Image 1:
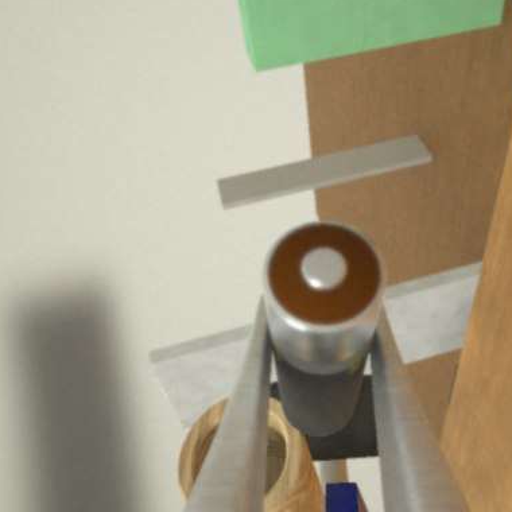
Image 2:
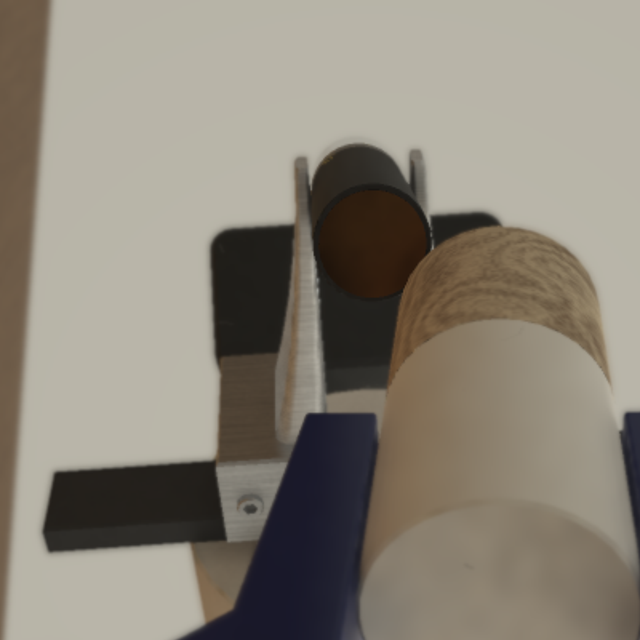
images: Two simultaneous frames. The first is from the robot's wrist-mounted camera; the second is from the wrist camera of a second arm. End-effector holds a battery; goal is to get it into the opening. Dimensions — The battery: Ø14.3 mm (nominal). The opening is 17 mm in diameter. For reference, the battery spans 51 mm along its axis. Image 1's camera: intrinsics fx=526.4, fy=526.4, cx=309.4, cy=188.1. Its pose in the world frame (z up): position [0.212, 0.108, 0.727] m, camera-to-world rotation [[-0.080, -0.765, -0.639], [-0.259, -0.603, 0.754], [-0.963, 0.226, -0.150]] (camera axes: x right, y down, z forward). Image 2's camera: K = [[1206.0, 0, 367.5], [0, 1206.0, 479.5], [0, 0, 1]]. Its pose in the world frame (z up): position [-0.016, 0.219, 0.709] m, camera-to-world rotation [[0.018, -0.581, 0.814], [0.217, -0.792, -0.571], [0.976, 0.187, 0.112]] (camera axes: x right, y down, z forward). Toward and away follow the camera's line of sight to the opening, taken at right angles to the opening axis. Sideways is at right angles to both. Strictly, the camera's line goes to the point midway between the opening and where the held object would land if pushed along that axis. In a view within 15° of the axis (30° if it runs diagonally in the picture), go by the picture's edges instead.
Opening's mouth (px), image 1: [240, 453]
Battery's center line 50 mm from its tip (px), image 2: [355, 182]
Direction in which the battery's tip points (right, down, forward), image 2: [0.05, 0.38, -0.92]
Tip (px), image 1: [318, 396]
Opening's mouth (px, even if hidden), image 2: [498, 318]
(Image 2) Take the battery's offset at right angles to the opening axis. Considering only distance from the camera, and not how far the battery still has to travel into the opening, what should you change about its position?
Move it farther from the camera
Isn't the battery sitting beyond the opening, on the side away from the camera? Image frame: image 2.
No
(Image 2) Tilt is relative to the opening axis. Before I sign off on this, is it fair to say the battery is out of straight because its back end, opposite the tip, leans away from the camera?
Yes
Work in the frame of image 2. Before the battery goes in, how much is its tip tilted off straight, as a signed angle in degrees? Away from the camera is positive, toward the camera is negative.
-13°
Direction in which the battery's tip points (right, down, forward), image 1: [0.00, 0.60, 0.80]
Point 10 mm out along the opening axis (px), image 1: [226, 429]
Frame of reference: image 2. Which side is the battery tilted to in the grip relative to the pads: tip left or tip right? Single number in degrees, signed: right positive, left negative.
0
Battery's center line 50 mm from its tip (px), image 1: [324, 271]
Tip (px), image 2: [372, 244]
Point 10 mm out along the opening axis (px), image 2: [498, 282]
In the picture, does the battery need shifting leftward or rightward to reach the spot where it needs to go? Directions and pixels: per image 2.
It needs shifting rightward.
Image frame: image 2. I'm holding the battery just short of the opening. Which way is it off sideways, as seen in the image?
Left.
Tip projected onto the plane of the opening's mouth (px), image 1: [320, 404]
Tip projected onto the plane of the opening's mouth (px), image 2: [370, 255]
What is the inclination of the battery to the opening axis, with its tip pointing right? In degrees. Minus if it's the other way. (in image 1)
-3
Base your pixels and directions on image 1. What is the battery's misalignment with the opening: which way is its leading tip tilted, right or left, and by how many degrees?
Left, 3 degrees
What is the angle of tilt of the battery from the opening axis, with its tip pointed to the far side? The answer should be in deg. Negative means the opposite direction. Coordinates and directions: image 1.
15
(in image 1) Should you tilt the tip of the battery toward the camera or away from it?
toward
